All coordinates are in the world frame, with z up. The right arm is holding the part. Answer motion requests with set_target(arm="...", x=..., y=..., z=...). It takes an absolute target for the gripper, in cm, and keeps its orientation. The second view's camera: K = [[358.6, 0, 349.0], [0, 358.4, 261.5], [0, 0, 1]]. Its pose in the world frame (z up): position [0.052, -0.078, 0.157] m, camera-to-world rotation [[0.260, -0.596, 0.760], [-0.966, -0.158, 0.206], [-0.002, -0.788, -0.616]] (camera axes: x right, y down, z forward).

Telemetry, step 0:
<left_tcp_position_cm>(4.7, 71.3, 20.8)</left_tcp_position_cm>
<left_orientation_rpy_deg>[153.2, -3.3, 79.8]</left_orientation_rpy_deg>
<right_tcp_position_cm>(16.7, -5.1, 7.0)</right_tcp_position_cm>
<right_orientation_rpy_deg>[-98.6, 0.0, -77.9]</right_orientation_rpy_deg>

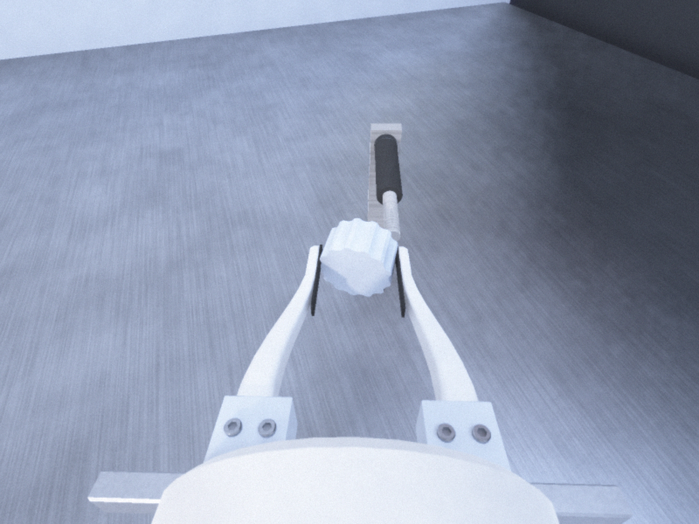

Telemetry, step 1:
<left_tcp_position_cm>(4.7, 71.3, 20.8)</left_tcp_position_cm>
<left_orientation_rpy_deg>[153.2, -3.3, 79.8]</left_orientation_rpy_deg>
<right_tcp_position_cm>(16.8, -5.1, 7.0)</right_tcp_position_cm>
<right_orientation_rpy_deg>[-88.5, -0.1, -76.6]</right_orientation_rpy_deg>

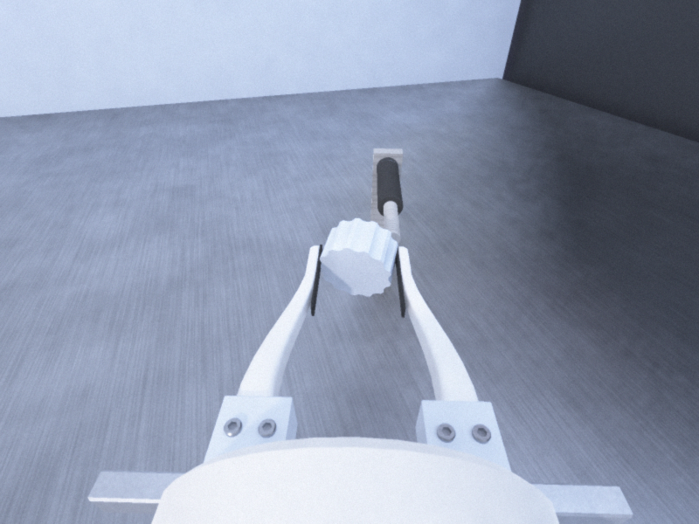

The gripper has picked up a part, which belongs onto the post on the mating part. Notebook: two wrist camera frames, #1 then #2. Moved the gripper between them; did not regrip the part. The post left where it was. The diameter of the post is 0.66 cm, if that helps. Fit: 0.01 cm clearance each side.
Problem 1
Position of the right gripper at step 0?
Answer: (16.7, -5.1, 7.0)
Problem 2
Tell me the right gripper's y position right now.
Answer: -5.1 cm
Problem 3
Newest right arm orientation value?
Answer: [-88.5, -0.1, -76.6]
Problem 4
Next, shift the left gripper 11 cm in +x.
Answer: set_target(arm="left", x=15.7, y=71.3, z=20.8)
